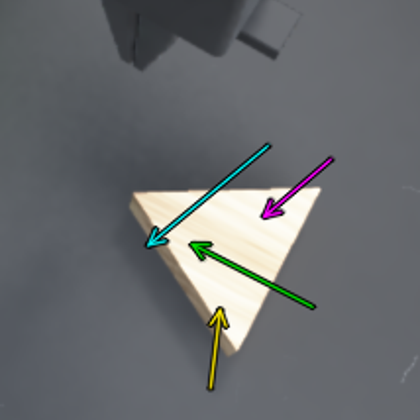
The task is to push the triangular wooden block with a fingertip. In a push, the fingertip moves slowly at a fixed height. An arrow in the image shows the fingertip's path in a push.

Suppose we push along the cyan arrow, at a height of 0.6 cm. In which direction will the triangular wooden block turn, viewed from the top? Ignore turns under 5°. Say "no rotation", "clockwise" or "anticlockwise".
anticlockwise
